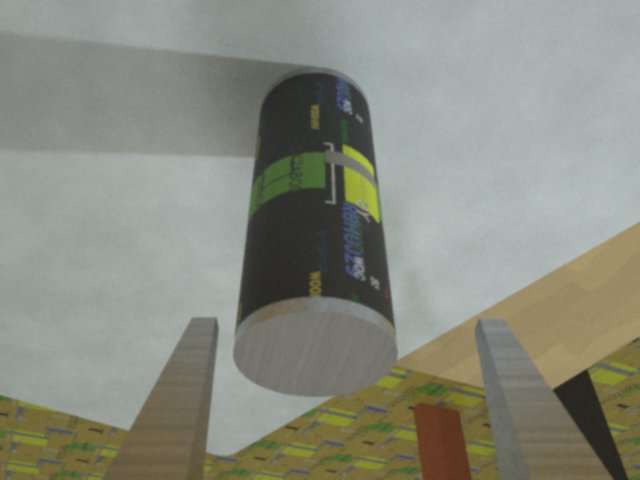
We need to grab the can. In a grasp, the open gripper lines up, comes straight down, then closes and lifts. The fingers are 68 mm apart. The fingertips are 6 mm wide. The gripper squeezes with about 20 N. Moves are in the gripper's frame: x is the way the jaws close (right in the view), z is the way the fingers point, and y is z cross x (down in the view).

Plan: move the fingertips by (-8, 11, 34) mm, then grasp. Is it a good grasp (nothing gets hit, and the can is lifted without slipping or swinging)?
No.

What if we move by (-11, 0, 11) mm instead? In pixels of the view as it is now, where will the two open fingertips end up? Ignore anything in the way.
(183, 287) and (430, 289)

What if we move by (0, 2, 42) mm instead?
(234, 213) and (448, 215)

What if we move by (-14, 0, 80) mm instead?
(205, 135) and (395, 137)

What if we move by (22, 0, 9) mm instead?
(303, 294) and (550, 295)

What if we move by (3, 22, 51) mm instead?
(251, 236) and (443, 237)

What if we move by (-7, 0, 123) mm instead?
(234, 71) and (399, 73)

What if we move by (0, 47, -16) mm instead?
(229, 453) and (452, 453)
